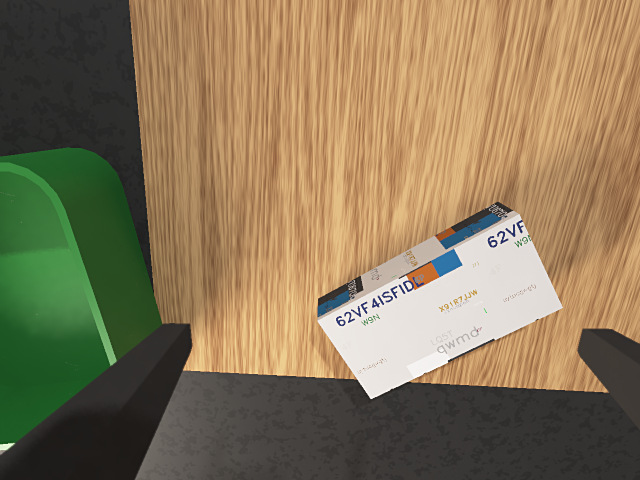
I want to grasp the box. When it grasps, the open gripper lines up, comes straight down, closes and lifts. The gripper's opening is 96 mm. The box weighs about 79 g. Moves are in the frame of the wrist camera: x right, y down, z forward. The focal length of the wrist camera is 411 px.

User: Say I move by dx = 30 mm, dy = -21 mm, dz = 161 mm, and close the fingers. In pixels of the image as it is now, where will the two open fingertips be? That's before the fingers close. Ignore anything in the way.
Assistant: (317, 244) and (467, 245)

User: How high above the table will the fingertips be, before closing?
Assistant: 19 mm

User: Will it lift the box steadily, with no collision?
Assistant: No.

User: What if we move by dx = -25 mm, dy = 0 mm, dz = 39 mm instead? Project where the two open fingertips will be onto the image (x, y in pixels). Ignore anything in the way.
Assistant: (152, 308) and (433, 311)

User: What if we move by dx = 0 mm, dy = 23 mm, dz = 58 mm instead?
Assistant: (237, 360) and (485, 363)

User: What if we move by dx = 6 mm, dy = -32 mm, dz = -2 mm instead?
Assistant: (214, 204) and (610, 208)

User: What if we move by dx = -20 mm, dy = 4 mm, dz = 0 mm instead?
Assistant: (112, 351) and (500, 356)

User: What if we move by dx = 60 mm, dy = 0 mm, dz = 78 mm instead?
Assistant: (385, 293) and (605, 296)

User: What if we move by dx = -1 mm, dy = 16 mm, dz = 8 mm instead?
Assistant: (196, 386) and (557, 391)
